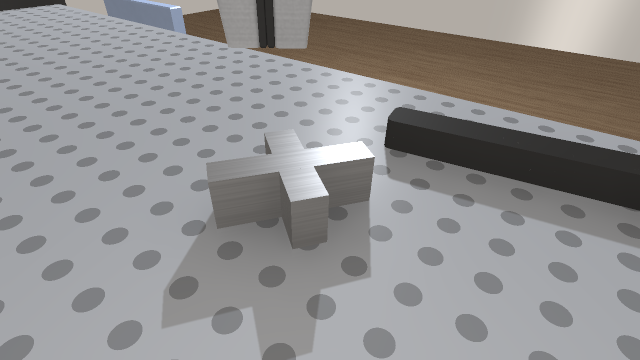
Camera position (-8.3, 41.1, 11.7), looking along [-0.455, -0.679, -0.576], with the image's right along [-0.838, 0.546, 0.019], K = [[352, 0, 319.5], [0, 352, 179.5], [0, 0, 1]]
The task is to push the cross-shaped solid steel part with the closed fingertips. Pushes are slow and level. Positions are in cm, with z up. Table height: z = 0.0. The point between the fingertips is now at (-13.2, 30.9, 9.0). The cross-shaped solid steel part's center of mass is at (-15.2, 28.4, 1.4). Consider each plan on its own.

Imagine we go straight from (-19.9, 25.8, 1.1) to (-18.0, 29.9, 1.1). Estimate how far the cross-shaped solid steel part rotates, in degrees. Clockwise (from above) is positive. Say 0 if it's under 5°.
32

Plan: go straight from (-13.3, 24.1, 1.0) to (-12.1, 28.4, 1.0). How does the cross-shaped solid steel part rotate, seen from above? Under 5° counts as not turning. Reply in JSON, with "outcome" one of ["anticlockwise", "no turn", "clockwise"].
{"outcome": "anticlockwise"}

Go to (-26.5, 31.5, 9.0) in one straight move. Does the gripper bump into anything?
No

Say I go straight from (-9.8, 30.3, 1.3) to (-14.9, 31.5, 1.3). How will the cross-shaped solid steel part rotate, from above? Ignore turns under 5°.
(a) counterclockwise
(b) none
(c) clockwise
a

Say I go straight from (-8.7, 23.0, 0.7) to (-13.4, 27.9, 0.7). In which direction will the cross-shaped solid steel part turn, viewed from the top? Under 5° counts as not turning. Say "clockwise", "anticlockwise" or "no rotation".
anticlockwise

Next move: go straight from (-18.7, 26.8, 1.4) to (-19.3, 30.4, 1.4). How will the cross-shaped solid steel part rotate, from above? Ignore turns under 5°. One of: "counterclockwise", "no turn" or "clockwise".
clockwise

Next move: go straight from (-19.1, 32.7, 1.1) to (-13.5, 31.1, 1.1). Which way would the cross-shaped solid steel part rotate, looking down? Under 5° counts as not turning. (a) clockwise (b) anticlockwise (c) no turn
a

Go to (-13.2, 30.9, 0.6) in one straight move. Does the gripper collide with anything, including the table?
Yes.

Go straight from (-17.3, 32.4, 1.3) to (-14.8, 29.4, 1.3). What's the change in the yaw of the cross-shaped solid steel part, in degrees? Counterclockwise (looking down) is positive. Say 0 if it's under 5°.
-21

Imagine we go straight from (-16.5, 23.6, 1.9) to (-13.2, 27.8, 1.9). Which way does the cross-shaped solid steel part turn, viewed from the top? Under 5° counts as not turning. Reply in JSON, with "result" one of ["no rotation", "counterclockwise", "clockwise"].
{"result": "counterclockwise"}
